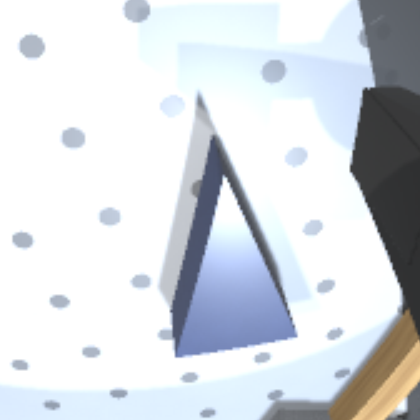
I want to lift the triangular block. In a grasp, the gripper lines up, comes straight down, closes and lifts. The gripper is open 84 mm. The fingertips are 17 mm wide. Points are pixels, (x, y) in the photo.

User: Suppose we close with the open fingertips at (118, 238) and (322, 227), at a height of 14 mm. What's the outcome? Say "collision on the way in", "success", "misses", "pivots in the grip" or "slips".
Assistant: success
